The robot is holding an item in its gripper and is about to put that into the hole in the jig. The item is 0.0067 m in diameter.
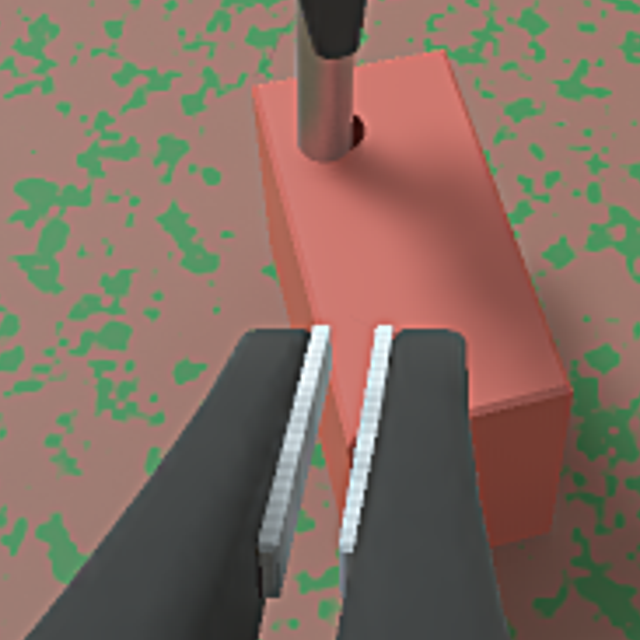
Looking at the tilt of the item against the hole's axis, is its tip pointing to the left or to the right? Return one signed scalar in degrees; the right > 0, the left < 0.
-3

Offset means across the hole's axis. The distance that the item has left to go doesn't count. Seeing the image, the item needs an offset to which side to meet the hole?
The right

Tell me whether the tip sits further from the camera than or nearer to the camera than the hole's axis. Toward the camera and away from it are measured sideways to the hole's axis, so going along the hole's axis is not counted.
Nearer
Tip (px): (324, 141)
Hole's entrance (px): (337, 131)
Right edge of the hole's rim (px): (365, 129)
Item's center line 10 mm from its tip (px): (325, 87)
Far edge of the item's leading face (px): (323, 120)

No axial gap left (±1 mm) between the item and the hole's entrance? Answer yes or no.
Yes
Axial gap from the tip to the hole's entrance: 0.3 mm
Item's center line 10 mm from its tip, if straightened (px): (321, 88)
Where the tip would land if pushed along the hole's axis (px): (324, 142)
